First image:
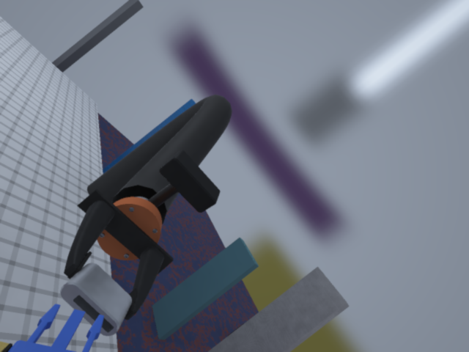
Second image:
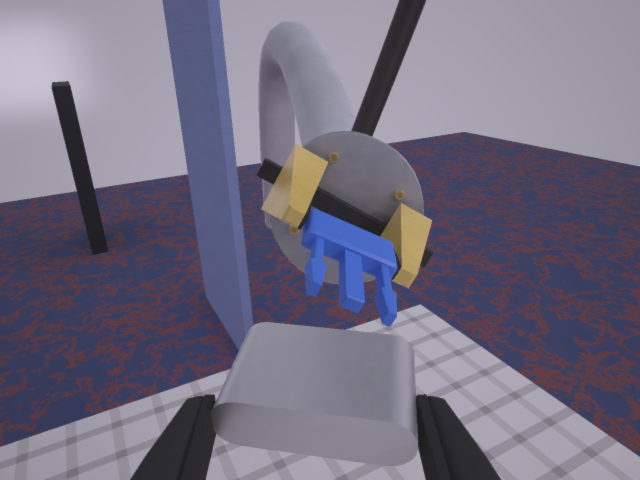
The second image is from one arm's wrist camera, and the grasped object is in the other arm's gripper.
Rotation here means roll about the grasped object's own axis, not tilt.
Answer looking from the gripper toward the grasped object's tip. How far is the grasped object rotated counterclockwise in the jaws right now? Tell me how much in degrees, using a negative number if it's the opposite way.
-3
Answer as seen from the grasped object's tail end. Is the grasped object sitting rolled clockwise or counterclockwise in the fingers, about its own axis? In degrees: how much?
clockwise, 3°
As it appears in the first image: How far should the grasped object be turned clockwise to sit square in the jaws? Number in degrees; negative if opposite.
-3
